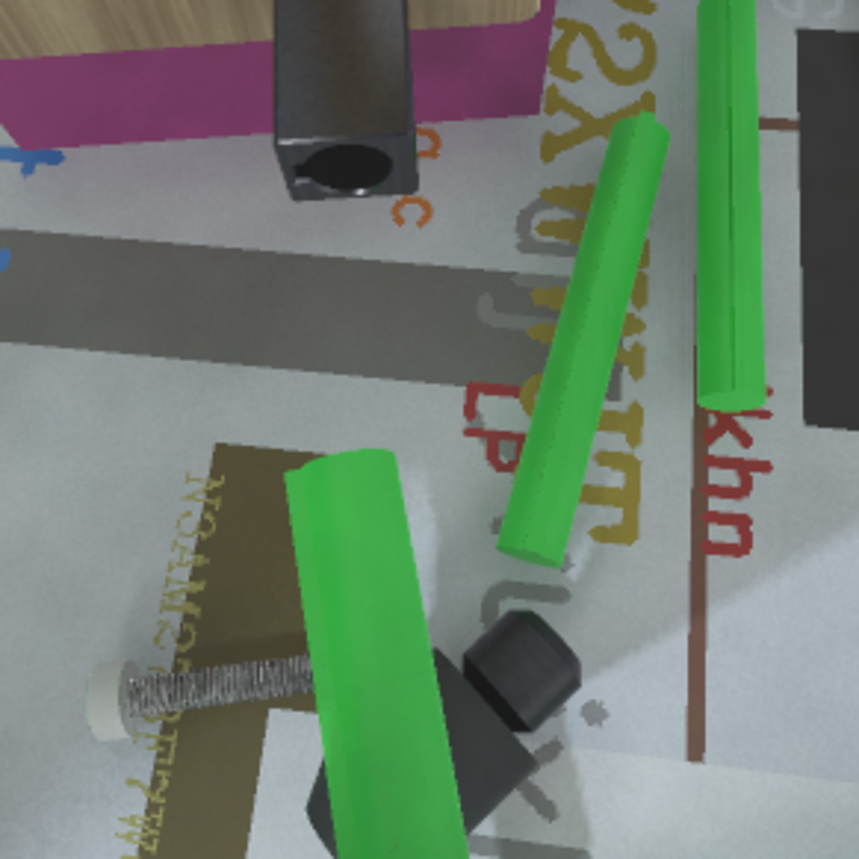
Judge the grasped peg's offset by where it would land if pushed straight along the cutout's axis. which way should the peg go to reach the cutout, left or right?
right
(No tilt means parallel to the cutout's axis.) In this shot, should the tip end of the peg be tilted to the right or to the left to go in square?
It should be tilted to the right.
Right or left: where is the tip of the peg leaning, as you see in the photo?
left
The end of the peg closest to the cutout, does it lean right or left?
It leans left.
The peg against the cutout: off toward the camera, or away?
toward the camera
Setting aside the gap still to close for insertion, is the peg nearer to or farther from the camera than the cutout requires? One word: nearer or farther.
nearer
